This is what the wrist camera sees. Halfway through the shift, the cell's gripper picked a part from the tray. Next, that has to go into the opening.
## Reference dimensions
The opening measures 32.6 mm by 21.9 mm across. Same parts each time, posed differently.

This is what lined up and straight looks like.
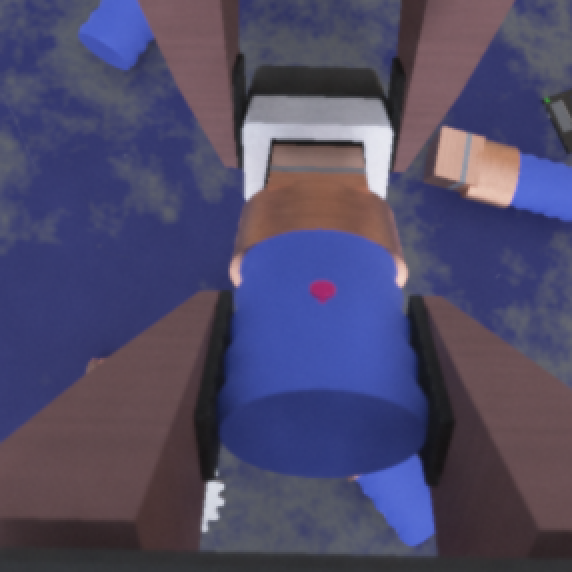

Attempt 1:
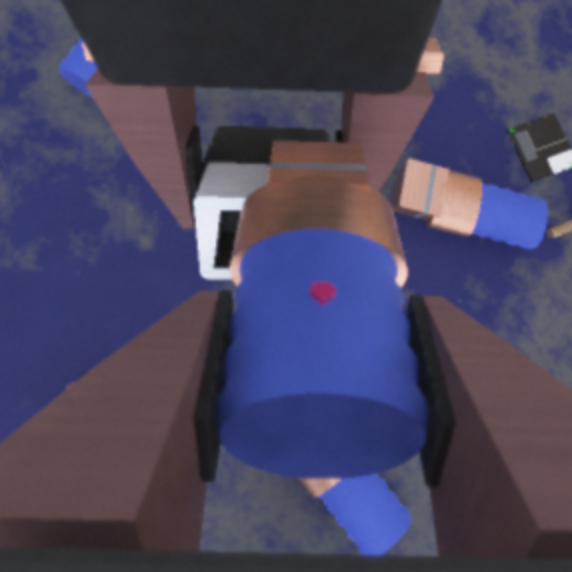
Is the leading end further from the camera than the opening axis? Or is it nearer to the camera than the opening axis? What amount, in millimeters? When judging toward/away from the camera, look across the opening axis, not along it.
nearer, 25.9 mm

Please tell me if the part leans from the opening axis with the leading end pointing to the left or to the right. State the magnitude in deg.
0°
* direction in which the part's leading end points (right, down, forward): [0.01, -0.58, 0.81]
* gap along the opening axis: 2.8 mm

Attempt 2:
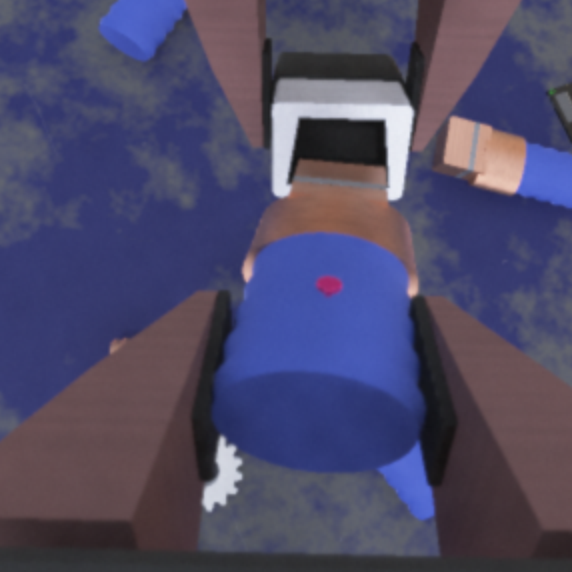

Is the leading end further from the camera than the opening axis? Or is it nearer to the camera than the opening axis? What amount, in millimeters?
further, 6.4 mm

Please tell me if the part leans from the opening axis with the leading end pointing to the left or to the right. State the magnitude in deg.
right, 4°
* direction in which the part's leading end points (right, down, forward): [0.10, -0.50, 0.86]
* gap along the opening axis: 14.4 mm

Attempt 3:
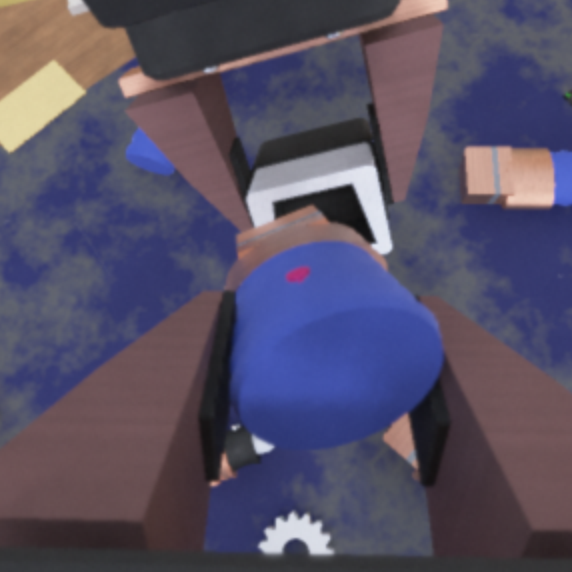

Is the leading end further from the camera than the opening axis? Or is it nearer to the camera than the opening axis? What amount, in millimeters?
further, 3.7 mm

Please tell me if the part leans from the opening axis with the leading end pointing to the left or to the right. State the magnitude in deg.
left, 8°
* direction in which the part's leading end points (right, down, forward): [-0.11, -0.25, 0.96]
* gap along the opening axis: 12.3 mm

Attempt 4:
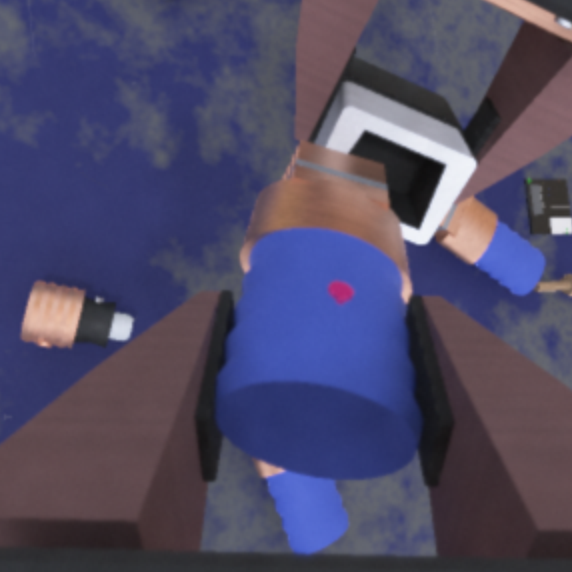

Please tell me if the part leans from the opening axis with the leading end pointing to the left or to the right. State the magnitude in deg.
right, 2°
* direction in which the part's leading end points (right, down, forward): [0.07, -0.55, 0.83]
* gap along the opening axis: 0.7 mm

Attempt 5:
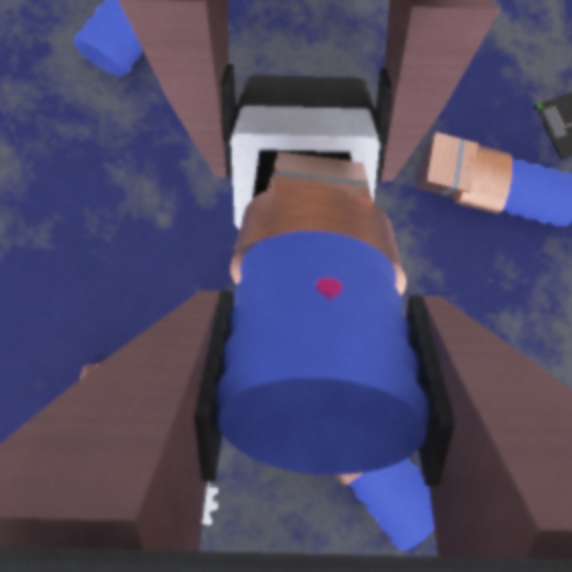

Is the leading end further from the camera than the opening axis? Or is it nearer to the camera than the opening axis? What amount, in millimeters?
further, 0.3 mm

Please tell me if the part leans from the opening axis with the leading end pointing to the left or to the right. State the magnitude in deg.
0°
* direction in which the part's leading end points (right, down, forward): [0.01, -0.52, 0.85]
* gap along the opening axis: 1.1 mm

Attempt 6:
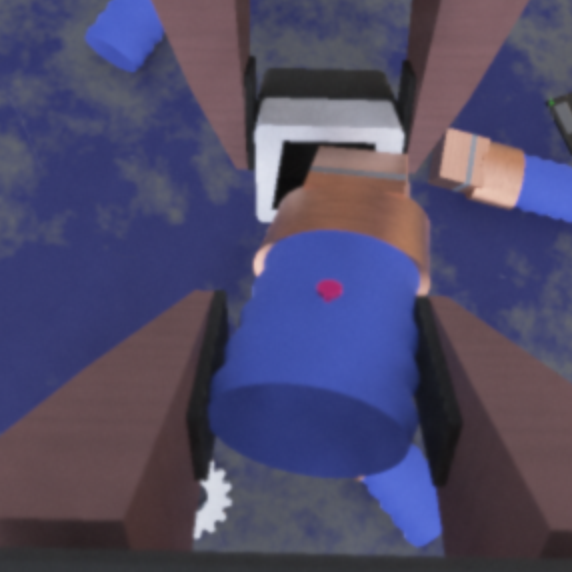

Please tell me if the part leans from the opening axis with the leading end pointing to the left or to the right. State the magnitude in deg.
right, 9°
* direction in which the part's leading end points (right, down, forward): [0.18, -0.55, 0.82]
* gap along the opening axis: 2.5 mm

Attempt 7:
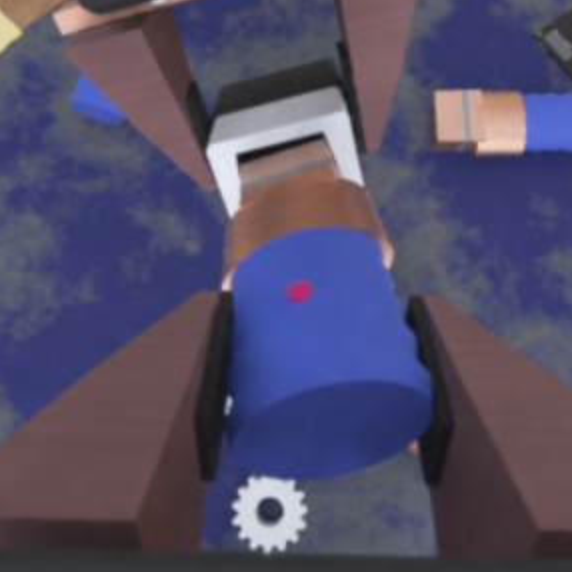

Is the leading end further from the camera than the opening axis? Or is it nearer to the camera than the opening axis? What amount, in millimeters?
nearer, 0.2 mm

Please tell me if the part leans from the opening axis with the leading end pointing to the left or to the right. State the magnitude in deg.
left, 3°
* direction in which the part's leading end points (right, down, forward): [-0.08, -0.55, 0.83]
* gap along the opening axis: 3.3 mm
